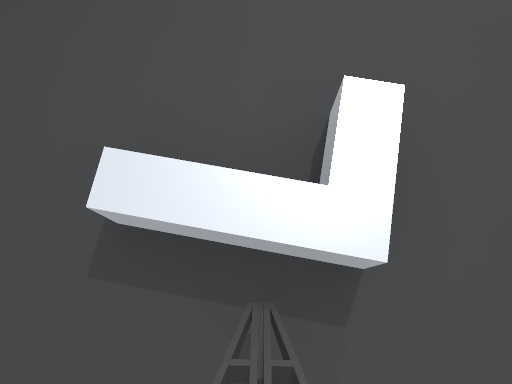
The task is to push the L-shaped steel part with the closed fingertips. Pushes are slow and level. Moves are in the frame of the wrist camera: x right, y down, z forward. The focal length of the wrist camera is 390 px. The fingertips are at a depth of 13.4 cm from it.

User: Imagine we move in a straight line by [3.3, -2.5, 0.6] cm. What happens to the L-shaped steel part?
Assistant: It slides, and turns counterclockwise by about 10° (seen from above).

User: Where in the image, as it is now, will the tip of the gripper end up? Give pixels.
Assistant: [353, 232]

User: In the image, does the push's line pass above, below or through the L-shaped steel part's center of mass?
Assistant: Below it
